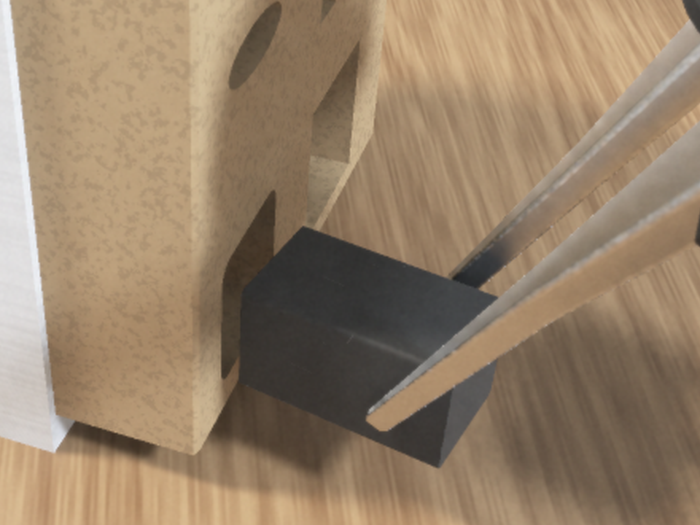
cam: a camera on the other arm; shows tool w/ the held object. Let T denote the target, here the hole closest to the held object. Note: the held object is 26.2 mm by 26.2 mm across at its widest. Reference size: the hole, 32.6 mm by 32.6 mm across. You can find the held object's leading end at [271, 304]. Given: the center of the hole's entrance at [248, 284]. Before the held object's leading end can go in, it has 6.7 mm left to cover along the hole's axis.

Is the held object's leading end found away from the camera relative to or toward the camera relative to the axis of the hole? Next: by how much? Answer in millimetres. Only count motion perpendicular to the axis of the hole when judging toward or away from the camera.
Toward, 3.5 mm
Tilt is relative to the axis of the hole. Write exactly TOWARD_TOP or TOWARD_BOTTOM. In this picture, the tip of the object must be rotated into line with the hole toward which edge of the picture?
TOWARD_BOTTOM
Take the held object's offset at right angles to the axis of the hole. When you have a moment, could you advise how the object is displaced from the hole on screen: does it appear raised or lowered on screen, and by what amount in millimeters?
Lowered, 2.9 mm
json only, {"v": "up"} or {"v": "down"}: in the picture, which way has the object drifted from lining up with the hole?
{"v": "down"}
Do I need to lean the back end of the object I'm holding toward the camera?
No.
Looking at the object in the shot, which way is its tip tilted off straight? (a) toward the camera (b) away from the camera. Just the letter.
b
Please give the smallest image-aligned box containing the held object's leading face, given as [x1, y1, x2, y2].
[238, 222, 304, 385]
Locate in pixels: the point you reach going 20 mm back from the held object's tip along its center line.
[356, 338]
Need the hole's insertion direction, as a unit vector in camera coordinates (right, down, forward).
[-0.92, -0.25, 0.30]
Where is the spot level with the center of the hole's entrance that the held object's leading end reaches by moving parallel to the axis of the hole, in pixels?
[241, 297]
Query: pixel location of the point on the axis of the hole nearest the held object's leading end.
[278, 292]
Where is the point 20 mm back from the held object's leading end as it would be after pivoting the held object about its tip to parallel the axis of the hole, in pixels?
[363, 328]
